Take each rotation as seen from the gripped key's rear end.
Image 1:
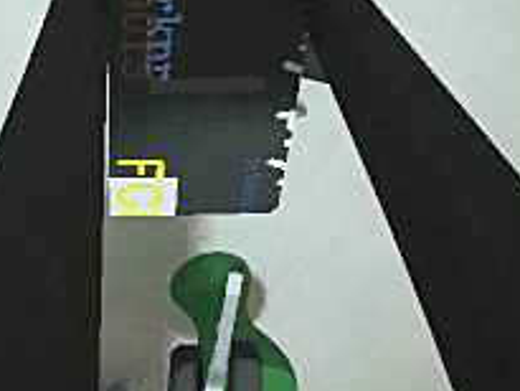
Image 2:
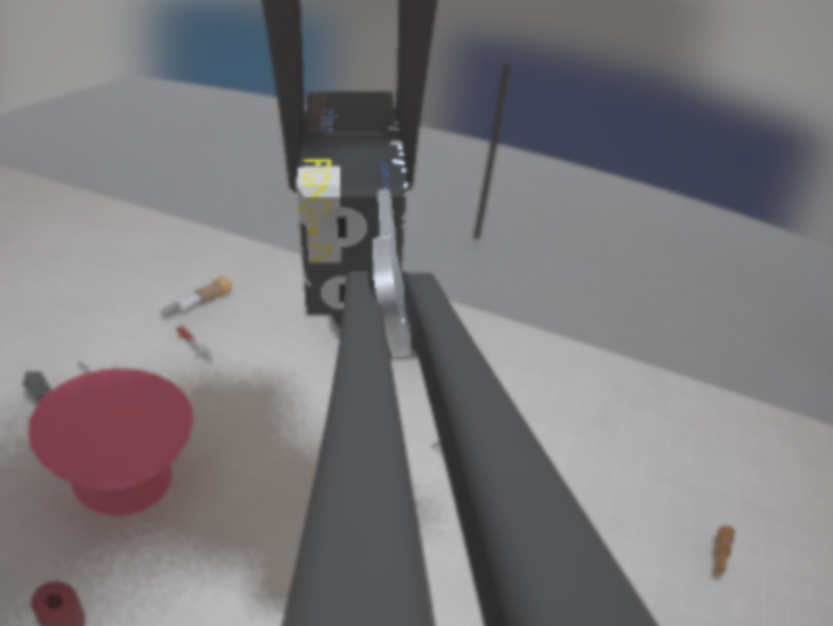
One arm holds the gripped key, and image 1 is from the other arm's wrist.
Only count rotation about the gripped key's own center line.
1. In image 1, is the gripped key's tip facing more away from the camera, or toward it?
Toward
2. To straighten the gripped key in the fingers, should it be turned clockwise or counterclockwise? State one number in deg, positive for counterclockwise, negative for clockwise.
-15
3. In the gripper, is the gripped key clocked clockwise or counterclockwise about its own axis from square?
Counterclockwise
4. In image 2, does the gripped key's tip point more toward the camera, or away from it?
Away
